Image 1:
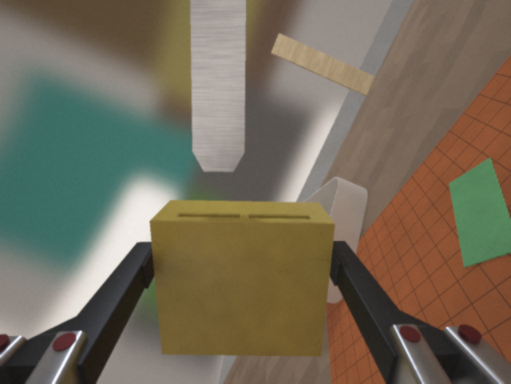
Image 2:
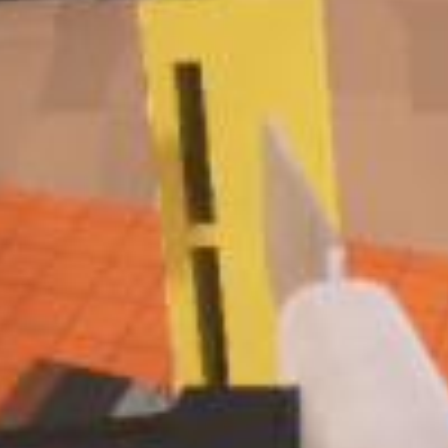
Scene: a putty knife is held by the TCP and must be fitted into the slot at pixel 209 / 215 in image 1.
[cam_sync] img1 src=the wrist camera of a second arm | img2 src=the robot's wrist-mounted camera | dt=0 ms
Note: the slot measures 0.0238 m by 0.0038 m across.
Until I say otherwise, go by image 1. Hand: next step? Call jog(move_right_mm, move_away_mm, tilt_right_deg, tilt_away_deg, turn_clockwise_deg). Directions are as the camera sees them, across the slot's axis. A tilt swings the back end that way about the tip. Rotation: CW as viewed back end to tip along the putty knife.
jog(-4.1, -10.0, -1, -8, -4)
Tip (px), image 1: [218, 171]
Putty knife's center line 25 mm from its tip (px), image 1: [218, 108]
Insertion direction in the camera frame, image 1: [-0.02, 0.96, 0.27]
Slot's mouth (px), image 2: [193, 145]
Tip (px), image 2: [263, 181]
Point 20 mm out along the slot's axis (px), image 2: [178, 178]
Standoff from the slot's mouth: 1.49 cm
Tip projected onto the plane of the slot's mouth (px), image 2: [269, 156]
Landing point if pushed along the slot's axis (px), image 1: [219, 206]
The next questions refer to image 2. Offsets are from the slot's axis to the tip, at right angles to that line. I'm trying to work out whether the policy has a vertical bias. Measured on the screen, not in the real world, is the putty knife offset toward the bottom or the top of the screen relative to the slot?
Bottom
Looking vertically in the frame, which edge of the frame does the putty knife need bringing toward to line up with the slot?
The top edge
